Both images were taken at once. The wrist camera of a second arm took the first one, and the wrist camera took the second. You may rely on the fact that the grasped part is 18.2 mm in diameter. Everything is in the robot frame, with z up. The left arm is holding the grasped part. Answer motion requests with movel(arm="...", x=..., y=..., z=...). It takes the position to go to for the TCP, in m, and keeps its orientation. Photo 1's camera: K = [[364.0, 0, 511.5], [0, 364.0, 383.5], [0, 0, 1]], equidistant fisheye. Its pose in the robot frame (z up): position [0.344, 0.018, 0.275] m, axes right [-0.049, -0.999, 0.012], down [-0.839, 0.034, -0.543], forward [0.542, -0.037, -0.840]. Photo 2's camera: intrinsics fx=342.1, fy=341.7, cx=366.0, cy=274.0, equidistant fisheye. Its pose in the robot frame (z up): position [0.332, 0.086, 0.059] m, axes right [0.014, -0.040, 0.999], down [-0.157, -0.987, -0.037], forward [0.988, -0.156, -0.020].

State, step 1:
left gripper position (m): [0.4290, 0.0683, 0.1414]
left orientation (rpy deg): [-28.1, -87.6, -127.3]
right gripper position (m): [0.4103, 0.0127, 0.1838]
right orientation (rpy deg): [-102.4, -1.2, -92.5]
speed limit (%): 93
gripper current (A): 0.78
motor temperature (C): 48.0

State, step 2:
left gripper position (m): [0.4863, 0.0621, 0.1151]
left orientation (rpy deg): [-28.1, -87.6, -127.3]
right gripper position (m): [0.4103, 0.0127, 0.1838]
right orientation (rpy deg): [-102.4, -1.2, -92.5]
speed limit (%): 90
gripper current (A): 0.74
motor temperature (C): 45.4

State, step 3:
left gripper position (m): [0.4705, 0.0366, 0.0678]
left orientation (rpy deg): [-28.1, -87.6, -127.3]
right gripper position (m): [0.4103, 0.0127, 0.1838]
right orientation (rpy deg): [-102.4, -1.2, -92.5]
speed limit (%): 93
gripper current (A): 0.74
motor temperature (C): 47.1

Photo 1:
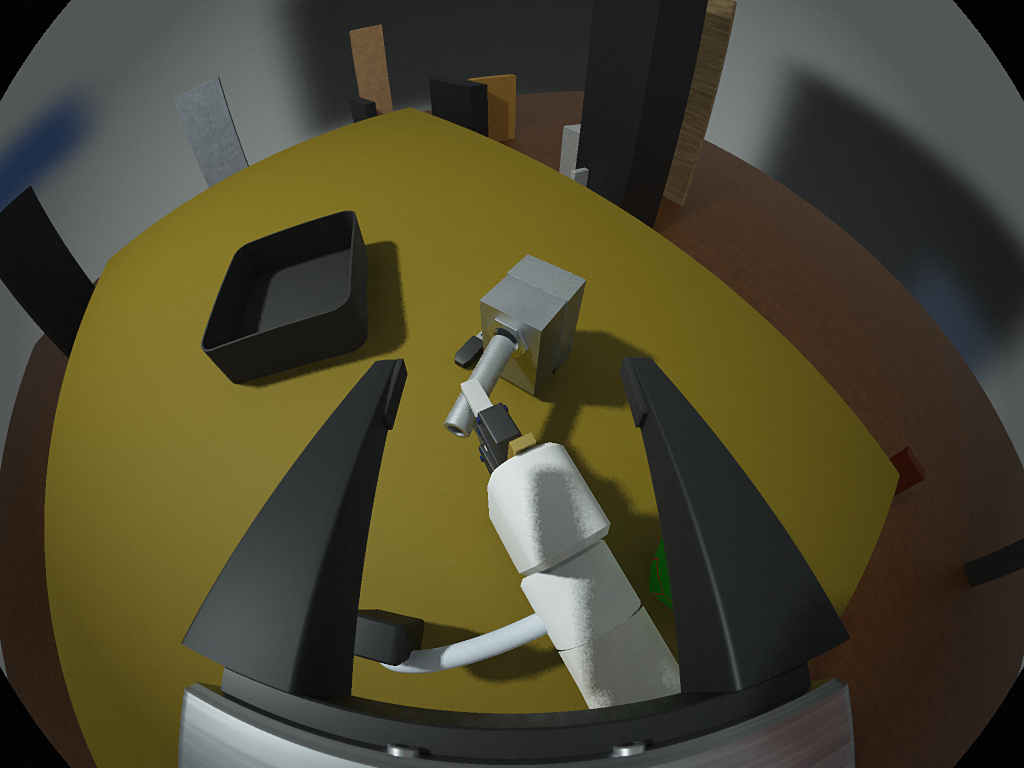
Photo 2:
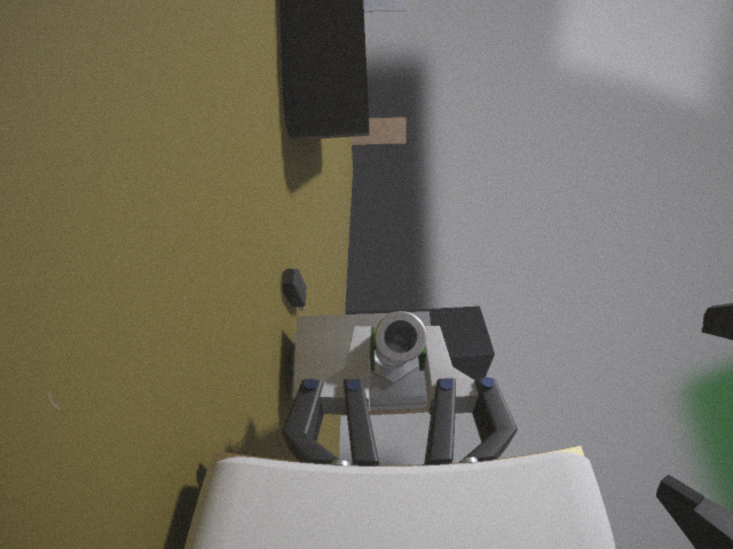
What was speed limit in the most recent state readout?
93%
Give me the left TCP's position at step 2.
[0.4863, 0.0621, 0.1151]
